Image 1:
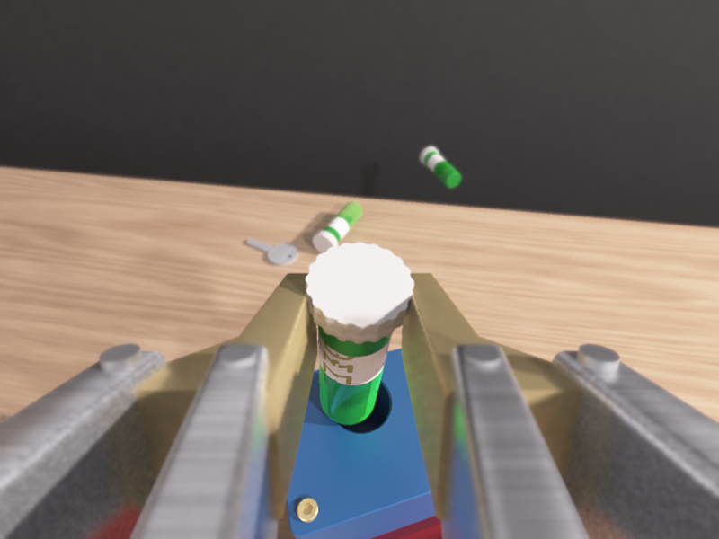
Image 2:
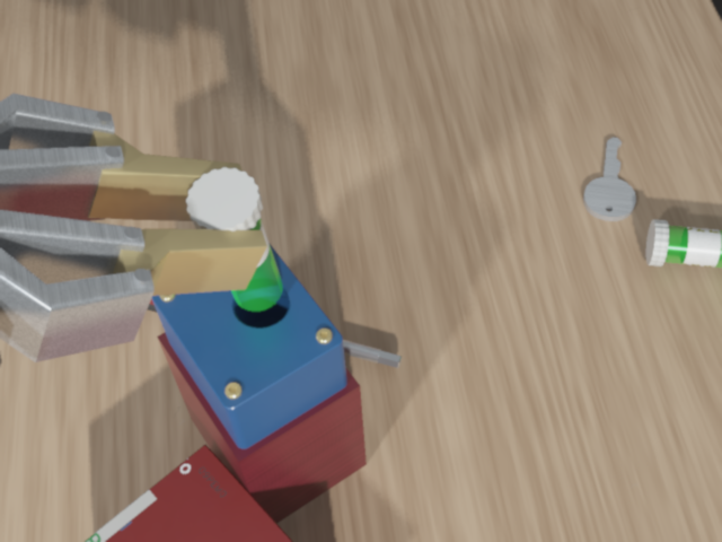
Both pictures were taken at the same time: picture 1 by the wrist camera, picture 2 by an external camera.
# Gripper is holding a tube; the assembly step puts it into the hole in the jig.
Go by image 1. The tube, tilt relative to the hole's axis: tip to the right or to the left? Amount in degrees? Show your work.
Tip at (347, 397)
50 mm back along its center line: (356, 311)
If it were straight, that would be at (340, 298)
The difference has a component of 16.2 px to the right
At about 4.26 px/mm, that's 16.2 / 4.26 = 3.8 mm
Its back end leans asin(3.8 / 50) = 4° that way, so its tip points to the left
Answer: left, 4°

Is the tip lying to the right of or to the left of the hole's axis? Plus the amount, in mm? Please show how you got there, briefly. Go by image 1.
Tip at (347, 397), hole at (360, 401)
Gap along the axis ≈ 2.5 mm
Pushed straight in, it lands at (347, 401)
Its miss has a component of 12.4 px to the left
Scale that way ≈ 2.98 px/mm
Offset = 12.4 / 2.98 = 4.2 mm
Answer: left, 4.2 mm

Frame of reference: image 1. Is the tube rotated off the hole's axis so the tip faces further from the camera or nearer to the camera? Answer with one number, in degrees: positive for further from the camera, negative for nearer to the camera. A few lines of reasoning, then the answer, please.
If it were straight, the tube would be seen about 27° from end-on
It's seen about 22° from end-on
Its back end leans 27 - 22 = 5° nearer to the camera, so its tip points further from the camera
Answer: 5
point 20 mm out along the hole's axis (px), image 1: (359, 370)
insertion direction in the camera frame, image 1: [0.01, 0.71, 0.70]
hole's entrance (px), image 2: (261, 302)
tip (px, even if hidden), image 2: (258, 289)
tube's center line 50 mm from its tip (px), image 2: (230, 217)
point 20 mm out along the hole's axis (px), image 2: (254, 271)
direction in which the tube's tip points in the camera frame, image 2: [0.08, 0.47, 0.88]
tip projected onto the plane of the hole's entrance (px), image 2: (259, 293)
